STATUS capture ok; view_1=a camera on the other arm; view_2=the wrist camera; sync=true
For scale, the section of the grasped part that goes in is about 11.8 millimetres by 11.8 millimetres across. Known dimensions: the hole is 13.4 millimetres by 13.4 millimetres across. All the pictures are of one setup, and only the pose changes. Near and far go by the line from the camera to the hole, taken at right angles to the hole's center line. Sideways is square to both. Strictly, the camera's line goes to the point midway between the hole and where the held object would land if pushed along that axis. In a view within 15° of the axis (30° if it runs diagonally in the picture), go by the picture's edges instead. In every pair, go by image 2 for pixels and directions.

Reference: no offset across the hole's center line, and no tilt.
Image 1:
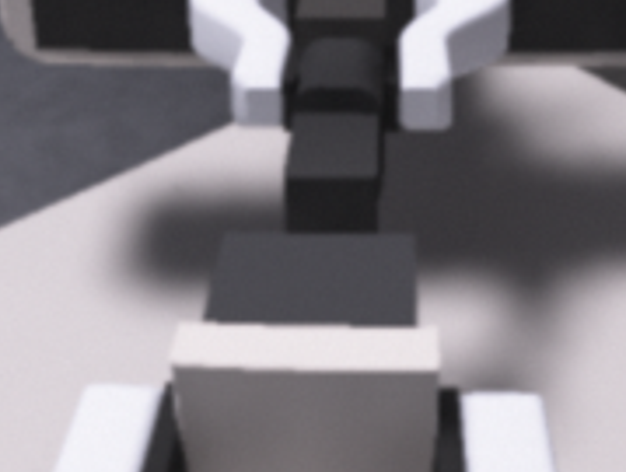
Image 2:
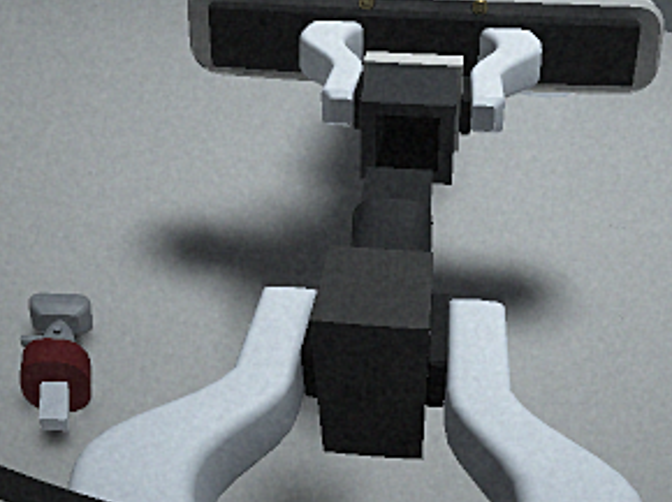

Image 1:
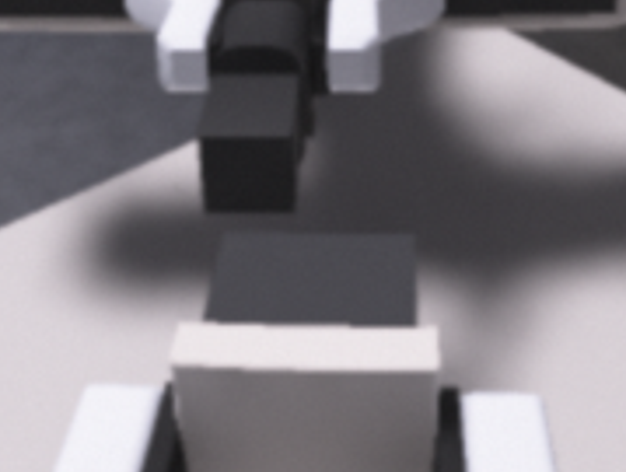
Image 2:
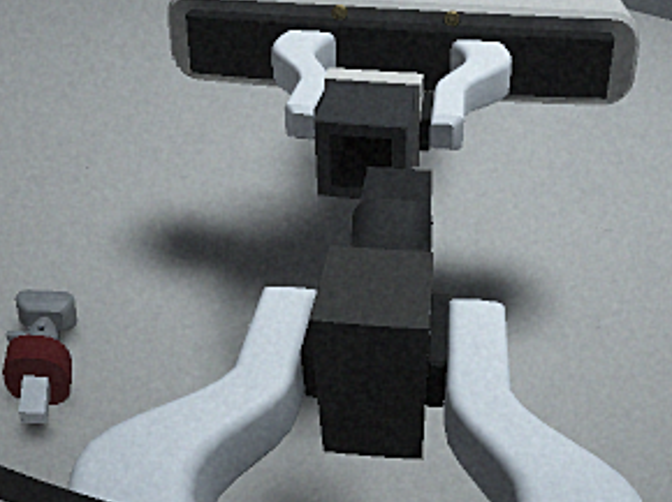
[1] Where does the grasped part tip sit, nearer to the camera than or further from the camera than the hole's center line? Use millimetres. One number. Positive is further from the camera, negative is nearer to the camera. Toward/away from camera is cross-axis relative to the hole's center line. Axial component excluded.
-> -7.7
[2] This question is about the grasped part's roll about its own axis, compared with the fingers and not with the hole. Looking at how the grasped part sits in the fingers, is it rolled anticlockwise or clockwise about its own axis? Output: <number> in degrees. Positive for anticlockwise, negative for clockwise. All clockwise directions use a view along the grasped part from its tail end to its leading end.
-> 0
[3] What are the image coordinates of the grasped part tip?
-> (399, 194)

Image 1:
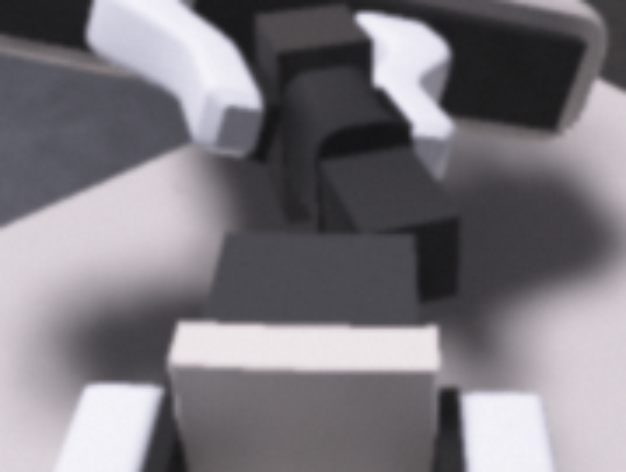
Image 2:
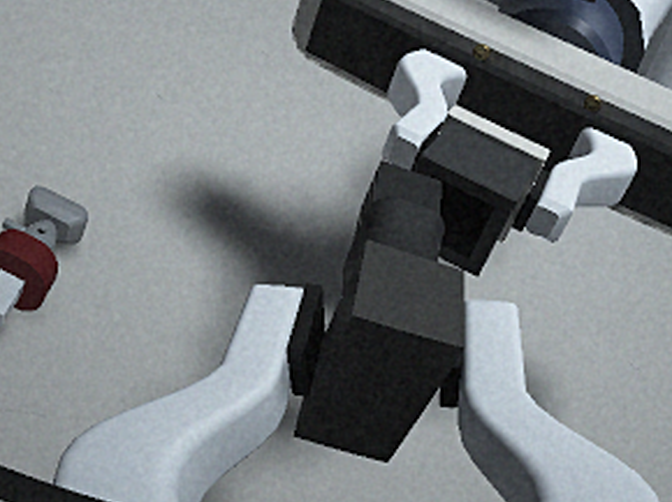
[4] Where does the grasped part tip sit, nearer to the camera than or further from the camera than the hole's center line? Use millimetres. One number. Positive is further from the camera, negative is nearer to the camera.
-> -0.4
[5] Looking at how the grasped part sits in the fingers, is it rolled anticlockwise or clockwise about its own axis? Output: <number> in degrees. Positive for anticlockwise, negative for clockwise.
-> -19
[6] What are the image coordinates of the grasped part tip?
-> (400, 194)

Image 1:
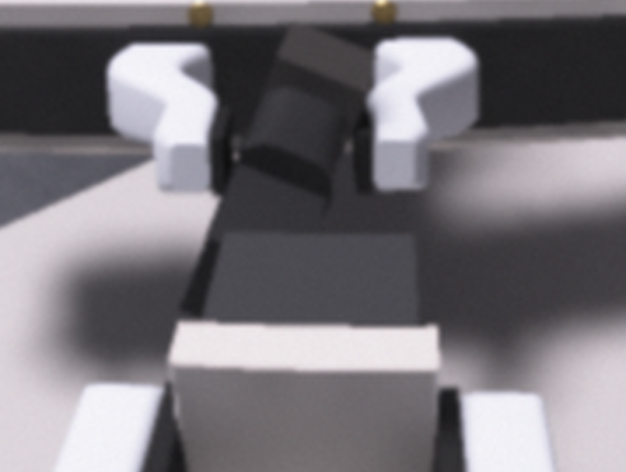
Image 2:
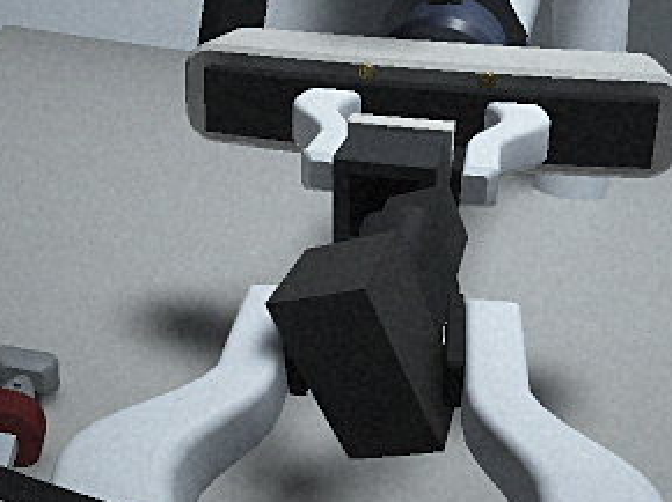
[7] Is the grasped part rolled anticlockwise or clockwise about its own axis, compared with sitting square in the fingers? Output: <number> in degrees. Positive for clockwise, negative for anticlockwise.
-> -22
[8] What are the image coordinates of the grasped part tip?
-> (429, 216)

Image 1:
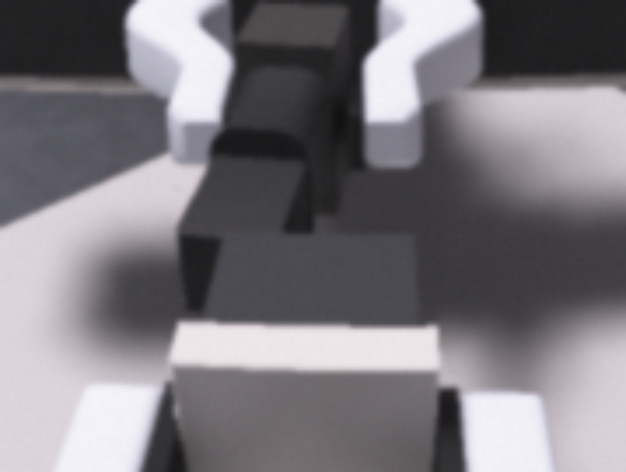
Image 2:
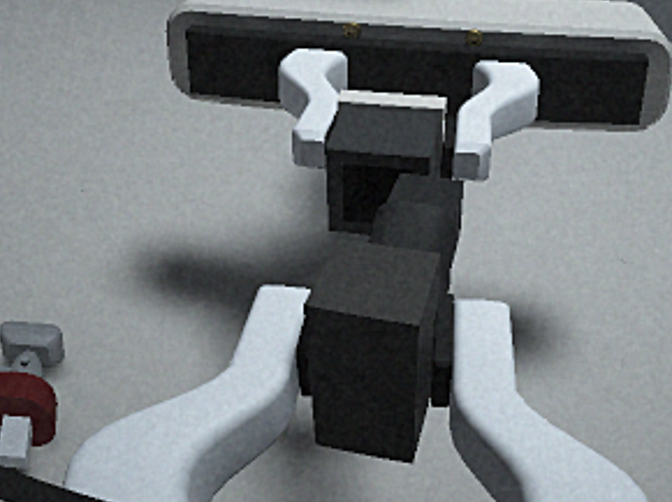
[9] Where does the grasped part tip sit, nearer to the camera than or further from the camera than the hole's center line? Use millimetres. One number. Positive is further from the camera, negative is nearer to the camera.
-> -3.0
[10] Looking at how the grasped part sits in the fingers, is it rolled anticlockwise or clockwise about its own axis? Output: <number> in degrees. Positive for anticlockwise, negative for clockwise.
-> 0
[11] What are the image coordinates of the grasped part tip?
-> (431, 202)

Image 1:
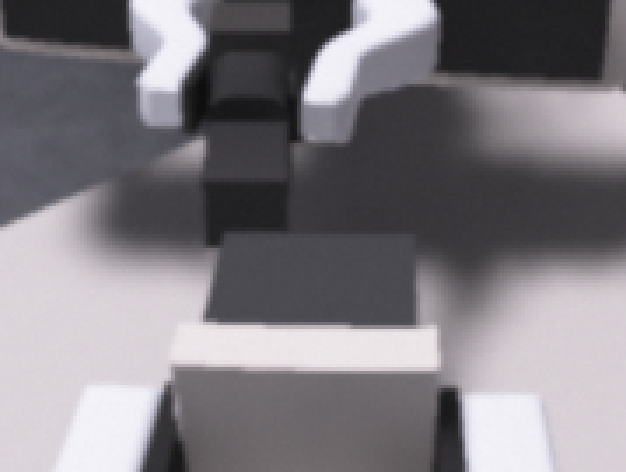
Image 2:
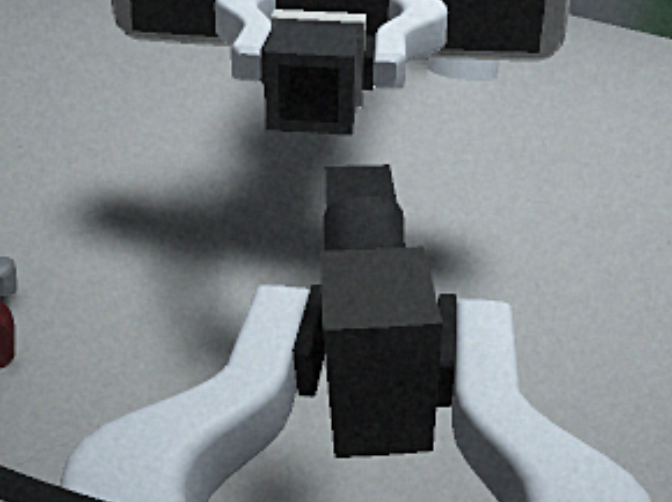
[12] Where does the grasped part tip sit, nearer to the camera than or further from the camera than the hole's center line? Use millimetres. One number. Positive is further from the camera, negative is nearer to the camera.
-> 4.1
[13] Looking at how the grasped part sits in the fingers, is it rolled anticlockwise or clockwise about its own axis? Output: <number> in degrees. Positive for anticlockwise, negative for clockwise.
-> 0
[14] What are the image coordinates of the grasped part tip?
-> (357, 190)
